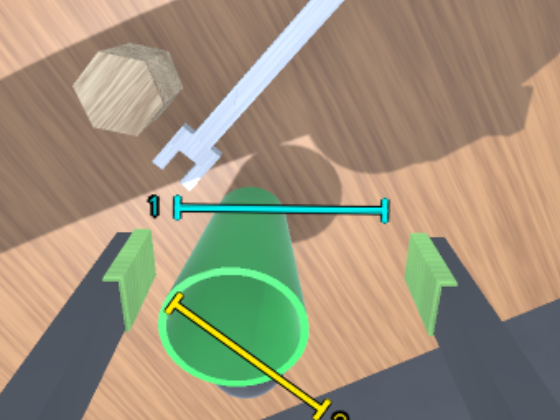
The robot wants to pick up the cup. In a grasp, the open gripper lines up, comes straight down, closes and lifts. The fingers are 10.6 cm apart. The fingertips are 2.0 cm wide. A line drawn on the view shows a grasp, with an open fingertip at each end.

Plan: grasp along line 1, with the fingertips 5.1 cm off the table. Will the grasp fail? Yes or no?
Yes
